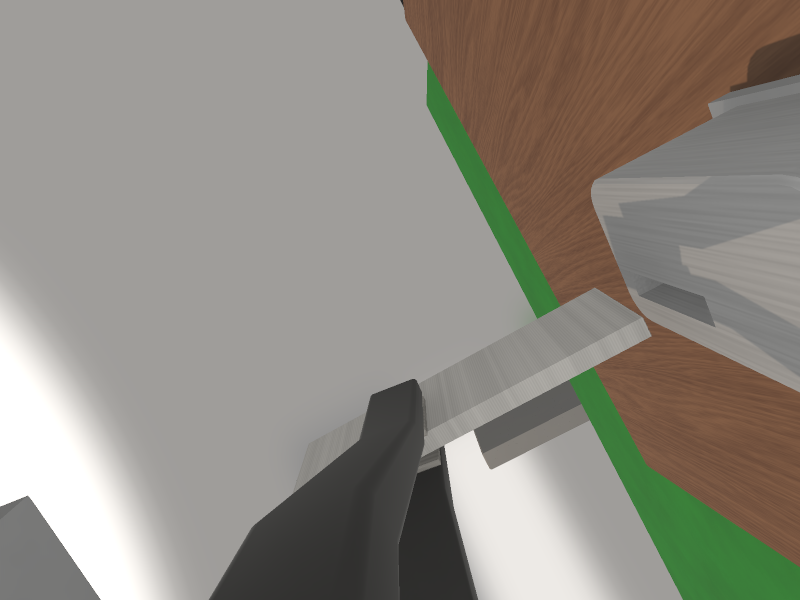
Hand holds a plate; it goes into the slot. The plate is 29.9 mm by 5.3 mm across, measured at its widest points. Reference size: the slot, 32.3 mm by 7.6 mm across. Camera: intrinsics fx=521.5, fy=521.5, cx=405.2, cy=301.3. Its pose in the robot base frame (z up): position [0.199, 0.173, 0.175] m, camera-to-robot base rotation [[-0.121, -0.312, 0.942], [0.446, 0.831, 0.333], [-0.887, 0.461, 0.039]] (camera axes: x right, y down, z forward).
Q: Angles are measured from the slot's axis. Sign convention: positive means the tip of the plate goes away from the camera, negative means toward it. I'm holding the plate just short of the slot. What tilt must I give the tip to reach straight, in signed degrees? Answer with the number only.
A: 5
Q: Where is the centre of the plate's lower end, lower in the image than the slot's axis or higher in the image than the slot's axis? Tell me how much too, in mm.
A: 2.3 mm higher
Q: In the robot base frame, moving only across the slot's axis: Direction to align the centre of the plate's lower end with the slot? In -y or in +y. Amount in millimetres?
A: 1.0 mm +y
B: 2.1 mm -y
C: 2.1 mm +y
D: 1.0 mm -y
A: B
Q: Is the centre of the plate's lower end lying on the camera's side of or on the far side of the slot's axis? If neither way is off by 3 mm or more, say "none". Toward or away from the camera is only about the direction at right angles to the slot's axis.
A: Far side
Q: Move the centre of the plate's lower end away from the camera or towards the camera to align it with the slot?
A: Towards
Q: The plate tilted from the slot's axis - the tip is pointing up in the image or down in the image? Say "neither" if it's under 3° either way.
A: neither
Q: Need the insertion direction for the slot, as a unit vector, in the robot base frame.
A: [0.00, 0.00, -1.00]
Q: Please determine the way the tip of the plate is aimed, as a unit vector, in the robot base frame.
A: [-0.06, -0.06, -1.00]
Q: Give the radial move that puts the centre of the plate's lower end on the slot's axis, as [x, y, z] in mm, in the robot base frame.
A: [-7.9, -2.1, 0.0]
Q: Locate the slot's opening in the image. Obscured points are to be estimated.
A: (667, 296)
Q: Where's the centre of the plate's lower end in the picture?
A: (620, 309)
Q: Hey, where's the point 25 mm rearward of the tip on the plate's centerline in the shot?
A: (533, 355)
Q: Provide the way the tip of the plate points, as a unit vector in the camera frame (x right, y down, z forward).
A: [0.86, -0.49, -0.12]
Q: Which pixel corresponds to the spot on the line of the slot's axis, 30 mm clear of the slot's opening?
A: (555, 353)
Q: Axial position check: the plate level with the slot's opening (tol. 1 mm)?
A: No
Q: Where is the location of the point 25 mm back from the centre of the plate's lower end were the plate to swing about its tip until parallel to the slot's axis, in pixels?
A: (533, 353)
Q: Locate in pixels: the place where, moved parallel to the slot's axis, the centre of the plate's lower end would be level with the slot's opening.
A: (651, 293)
